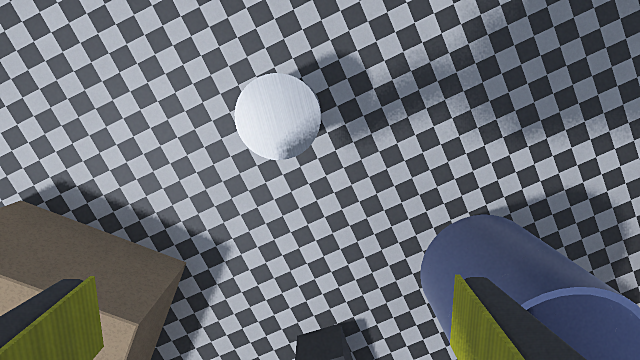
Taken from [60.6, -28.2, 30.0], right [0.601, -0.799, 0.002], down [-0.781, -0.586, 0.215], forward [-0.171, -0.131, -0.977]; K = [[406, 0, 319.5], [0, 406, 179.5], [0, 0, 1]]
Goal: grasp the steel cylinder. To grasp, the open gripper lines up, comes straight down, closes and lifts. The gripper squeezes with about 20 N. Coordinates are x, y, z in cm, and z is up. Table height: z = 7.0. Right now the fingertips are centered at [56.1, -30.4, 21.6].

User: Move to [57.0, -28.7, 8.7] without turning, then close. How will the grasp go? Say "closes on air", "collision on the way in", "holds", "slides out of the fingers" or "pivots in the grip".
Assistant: slides out of the fingers

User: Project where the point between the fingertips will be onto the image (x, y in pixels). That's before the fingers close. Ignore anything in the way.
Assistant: [285, 151]

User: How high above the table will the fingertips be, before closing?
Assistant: 1.7 cm

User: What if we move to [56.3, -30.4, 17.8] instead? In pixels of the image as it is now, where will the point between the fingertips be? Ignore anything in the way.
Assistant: [292, 241]

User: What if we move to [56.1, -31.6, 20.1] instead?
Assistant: [319, 304]
